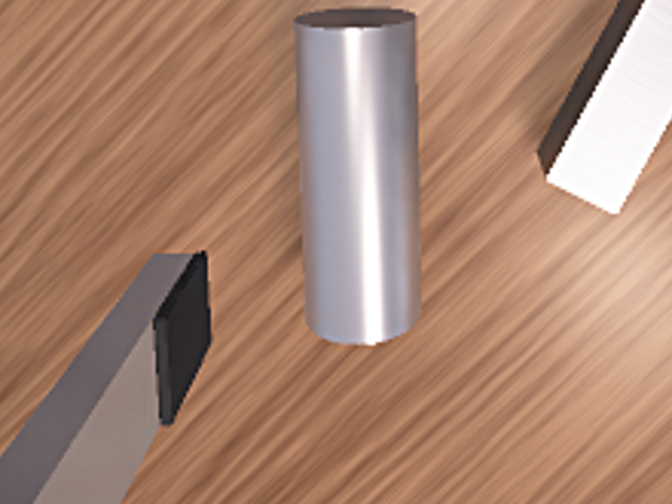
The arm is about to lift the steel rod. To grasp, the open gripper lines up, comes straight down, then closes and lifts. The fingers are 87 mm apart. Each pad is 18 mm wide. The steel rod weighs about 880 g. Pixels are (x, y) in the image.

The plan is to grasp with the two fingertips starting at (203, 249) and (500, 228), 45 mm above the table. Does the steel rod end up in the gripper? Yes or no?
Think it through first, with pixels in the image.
Way in: clear.
Between the pads: nothing. They close 7 mm short of it.
Answer: No
